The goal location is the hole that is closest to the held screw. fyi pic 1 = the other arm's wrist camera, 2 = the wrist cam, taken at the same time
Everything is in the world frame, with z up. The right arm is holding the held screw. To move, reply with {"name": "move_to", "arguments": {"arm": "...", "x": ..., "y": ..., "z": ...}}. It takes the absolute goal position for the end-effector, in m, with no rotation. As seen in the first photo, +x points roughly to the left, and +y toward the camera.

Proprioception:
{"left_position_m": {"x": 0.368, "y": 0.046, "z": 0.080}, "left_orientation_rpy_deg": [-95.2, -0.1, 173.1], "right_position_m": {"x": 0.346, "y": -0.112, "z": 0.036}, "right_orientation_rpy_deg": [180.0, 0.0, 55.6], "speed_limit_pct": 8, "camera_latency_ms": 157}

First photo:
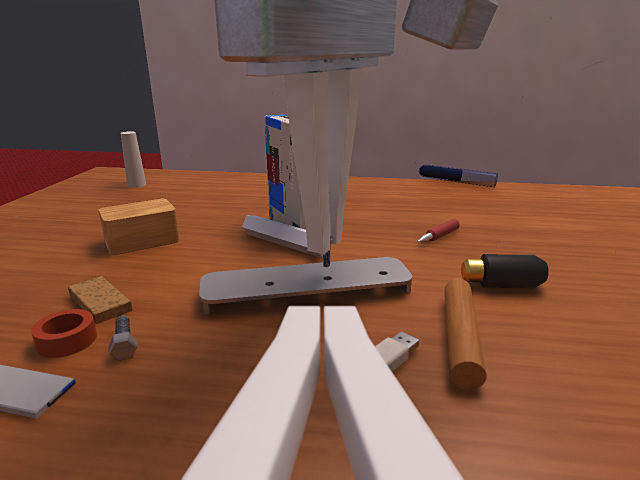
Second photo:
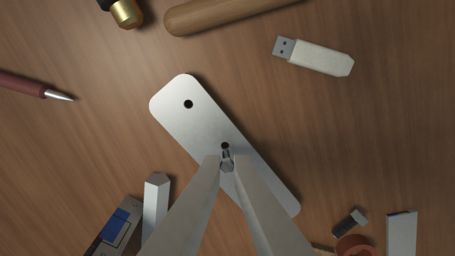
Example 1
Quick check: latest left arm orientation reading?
[-95.2, -0.1, 173.1]
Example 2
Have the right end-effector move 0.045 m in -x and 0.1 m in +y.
{"name": "move_to", "arguments": {"arm": "right", "x": 0.301, "y": -0.012, "z": 0.036}}
